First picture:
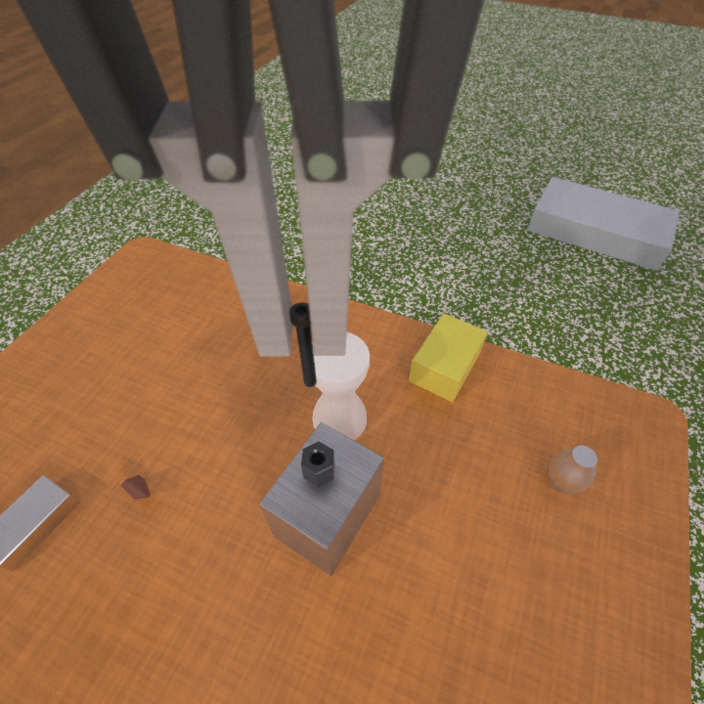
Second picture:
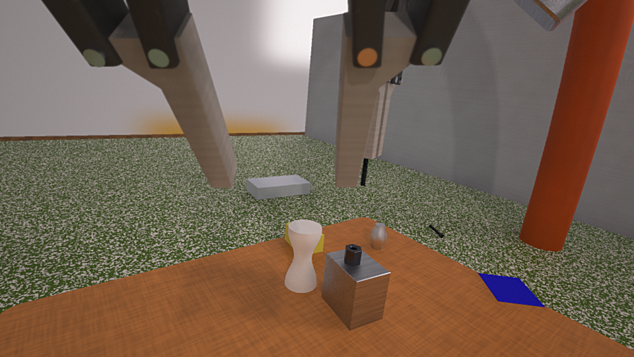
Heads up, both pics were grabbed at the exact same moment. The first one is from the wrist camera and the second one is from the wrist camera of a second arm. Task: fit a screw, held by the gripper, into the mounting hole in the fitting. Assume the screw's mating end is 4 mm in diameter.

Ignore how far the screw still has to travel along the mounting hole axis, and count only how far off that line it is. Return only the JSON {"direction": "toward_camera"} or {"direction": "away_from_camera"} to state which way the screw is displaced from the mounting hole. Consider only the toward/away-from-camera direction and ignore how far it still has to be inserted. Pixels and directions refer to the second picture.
{"direction": "away_from_camera"}

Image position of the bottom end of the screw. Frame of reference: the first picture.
[310, 382]

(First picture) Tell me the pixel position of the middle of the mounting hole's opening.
[317, 457]

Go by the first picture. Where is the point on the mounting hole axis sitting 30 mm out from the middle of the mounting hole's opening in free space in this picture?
[312, 419]

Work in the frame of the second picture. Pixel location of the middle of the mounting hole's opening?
[353, 247]

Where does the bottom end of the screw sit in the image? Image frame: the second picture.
[362, 185]

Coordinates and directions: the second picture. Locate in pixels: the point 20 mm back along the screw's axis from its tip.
[366, 159]

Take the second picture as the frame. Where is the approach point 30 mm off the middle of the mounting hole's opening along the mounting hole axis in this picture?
[358, 213]

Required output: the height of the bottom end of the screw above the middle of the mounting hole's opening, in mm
52.7 mm

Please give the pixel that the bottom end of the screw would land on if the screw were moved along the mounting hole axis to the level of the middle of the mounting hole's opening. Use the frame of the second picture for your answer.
[354, 247]

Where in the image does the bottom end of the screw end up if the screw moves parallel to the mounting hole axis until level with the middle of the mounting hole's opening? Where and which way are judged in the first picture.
[319, 457]
